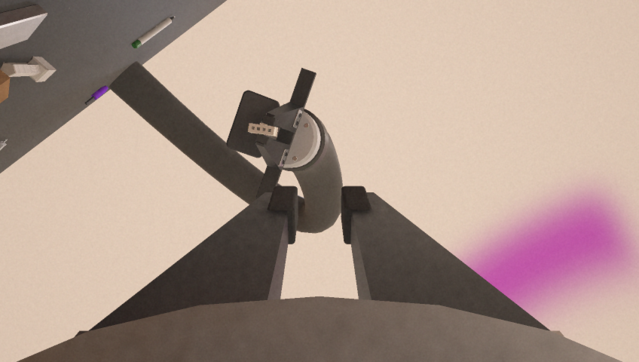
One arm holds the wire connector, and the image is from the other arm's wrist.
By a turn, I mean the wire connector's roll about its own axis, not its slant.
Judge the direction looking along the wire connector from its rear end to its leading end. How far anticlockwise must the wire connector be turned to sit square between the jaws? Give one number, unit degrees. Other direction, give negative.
12
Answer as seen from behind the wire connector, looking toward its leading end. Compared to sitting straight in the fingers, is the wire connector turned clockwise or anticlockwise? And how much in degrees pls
12° clockwise
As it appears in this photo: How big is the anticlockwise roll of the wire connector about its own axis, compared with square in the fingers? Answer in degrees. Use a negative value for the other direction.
12
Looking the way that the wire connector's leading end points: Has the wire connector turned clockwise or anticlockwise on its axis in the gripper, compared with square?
clockwise
